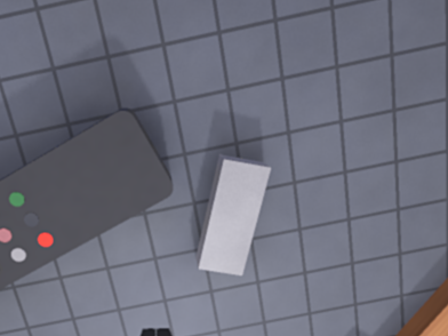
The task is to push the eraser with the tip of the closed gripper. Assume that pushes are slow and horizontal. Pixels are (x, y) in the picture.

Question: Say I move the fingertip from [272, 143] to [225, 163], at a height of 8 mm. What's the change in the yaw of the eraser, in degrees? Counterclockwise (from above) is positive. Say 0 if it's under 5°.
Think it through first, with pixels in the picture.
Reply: In the picture, it goes mostly left.
The center of mass is at [230, 215].
The push's line passes above the center of mass.
Pushing left, above the center of mass, turns it counterclockwise.
Answer: 14
